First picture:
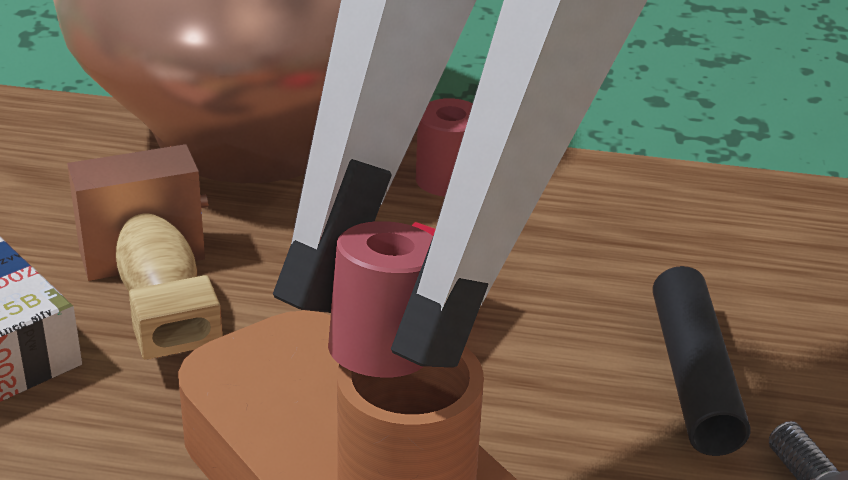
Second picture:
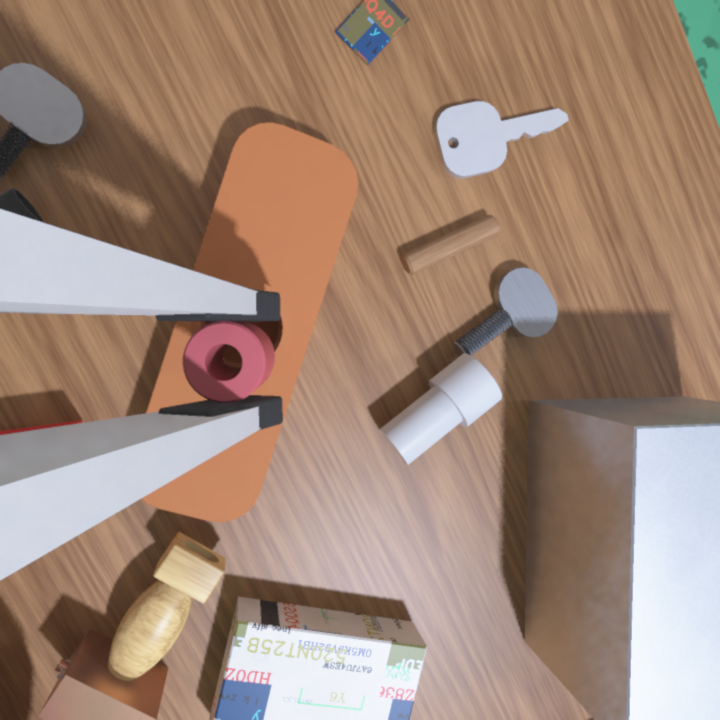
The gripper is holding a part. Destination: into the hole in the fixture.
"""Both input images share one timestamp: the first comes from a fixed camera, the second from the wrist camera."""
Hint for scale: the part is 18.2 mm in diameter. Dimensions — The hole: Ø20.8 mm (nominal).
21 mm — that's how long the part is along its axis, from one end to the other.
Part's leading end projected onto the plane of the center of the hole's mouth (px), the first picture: (379, 355)
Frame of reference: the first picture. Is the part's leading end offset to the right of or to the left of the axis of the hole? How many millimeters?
5.6 mm left
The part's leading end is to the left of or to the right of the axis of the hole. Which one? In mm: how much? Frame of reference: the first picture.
5.6 mm left
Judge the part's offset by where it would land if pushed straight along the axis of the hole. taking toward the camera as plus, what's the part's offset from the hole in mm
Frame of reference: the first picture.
-5.0 mm
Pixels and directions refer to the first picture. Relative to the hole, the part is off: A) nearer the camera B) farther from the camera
B
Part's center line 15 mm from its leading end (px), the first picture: (387, 275)
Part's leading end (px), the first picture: (379, 348)
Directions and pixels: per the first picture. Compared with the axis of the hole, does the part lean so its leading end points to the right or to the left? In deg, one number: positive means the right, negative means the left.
-4
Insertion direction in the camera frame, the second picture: [-0.19, -0.05, 0.98]
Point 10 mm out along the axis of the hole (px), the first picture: (412, 329)
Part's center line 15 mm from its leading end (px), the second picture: (228, 360)
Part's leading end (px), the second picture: (239, 357)
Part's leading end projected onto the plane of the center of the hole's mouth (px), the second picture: (239, 356)
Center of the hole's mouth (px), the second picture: (242, 327)
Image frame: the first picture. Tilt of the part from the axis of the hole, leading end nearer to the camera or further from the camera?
Nearer
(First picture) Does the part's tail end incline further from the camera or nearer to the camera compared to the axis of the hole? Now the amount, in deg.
7° further
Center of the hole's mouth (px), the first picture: (410, 374)
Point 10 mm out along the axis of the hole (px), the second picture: (242, 327)
